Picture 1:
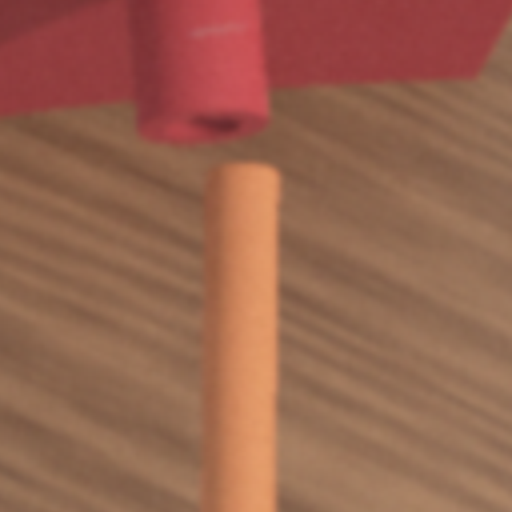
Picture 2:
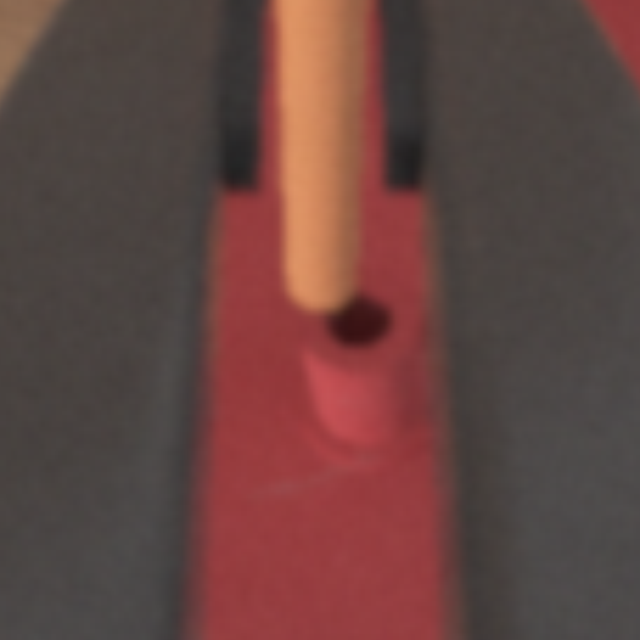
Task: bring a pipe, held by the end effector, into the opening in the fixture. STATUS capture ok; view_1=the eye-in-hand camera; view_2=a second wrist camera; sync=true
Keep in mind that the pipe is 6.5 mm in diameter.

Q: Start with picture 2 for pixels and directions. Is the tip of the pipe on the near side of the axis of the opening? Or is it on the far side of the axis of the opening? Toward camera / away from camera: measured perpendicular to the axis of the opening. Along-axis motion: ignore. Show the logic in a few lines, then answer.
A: Picture 2: tip at [322, 278], opening at [358, 317]
Picture 1: tip at [241, 173], opening at [203, 127]
Let g be the gap along the axis, d the offset away from picture 2's camera, and s the offset to the right in picture 2
s ≈ -2.6 mm
In picture 2 it looks 4.3 mm out along the axis: 0.45 g + 0.89 d + 0.01 s = 4.3
In picture 1 it looks 4.6 mm out along the axis: 0.96 g + 0.27 d + 0.04 s = 4.6
Solving: g = 4.1 mm, d = 2.8 mm
Answer: far side
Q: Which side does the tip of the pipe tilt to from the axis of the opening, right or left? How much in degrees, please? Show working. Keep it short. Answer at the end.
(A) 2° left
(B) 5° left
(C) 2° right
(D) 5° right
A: Tip at [322, 278]
30 mm back along its center line: [322, 125]
If it were straight, that would be at [287, 110]
The difference has a component of 31.8 px right
At about 12.2 px/mm, that's 31.8 / 12.2 = 2.6 mm
Its rear end leans asin(2.6 / 30) = 5° that way, so its tip points left
Answer: B
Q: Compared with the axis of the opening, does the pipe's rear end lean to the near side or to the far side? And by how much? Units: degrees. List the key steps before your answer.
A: If it were straight, the pipe would be seen about 28° from end-on
It's seen about 25° from end-on
Its rear end leans 28 - 25 = 3° to the near side, so its tip points to the far side
Answer: 3° to the near side
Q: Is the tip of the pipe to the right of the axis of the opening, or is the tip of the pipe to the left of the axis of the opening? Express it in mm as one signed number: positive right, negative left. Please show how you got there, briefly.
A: Tip at [322, 278], opening at [358, 317]
Gap along the axis ≈ 4.1 mm
Pushed straight in, it lands at [326, 298]
Its miss has a component of 27.6 px left
Scale that way ≈ 10.46 px/mm
Offset = 27.6 / 10.46 = 2.6 mm
Answer: -2.6
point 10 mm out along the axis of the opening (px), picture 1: [212, 233]
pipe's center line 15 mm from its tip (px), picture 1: [239, 331]
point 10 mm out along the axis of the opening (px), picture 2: [349, 269]
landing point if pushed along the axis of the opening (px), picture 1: [237, 131]
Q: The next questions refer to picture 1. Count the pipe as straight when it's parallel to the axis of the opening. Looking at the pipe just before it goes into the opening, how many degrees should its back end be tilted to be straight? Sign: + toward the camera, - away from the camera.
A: -3°
